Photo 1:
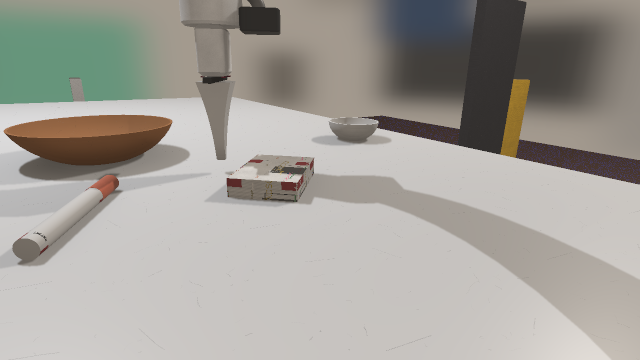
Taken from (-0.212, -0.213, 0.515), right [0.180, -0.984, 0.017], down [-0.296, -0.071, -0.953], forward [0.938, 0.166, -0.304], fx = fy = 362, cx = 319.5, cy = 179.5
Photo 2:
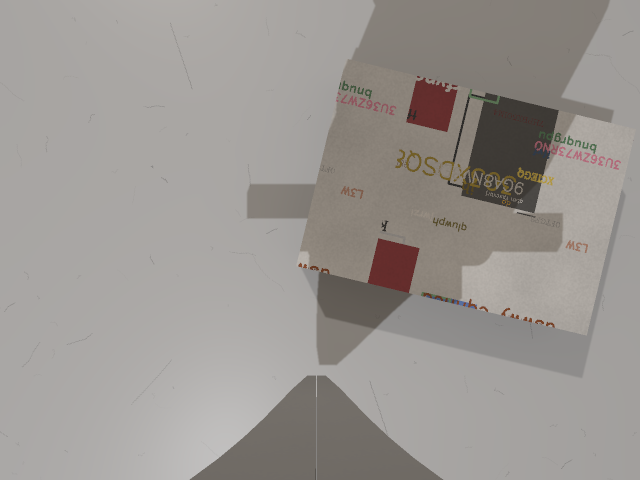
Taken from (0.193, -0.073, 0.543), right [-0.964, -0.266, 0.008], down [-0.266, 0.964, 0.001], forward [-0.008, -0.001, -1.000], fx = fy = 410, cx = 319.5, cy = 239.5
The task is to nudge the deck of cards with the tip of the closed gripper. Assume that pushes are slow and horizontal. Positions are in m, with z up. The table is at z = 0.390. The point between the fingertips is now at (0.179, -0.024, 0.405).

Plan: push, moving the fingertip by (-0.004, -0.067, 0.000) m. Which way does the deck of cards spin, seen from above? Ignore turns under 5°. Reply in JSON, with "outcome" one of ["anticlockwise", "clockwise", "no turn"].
{"outcome": "clockwise"}

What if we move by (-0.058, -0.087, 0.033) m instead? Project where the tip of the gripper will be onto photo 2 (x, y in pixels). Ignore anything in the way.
(620, 171)
